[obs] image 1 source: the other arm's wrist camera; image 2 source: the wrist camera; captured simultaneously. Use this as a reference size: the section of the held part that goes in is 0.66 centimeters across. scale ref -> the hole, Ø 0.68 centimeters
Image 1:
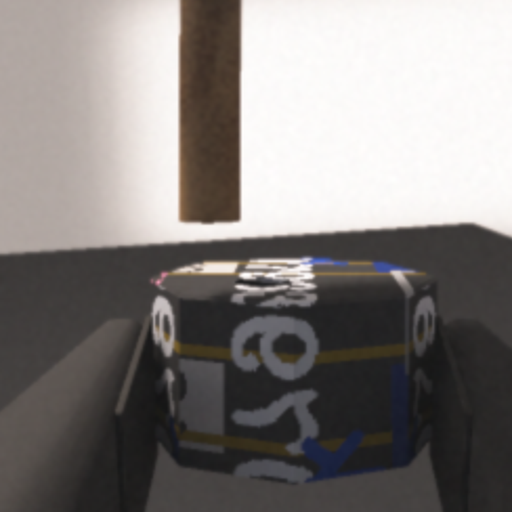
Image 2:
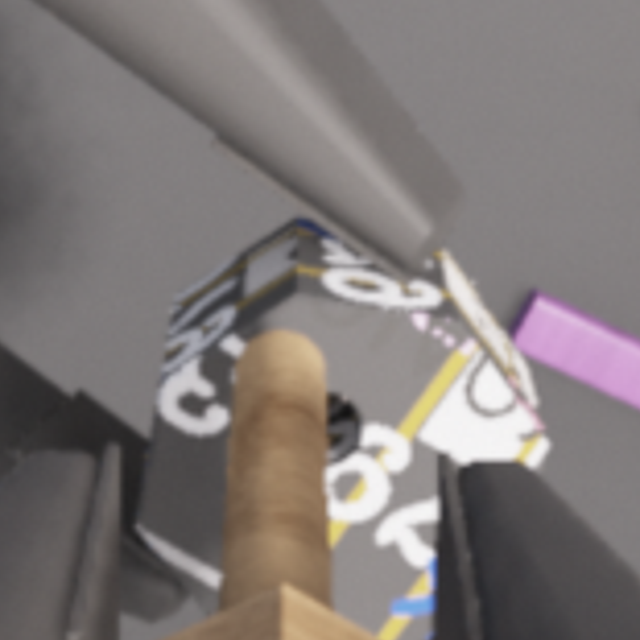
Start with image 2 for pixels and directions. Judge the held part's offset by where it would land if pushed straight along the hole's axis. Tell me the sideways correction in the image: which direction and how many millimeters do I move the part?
Right, 3.1 mm
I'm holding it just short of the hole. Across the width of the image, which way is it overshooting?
To the left.
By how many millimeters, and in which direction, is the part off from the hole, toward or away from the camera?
8.5 mm toward the camera
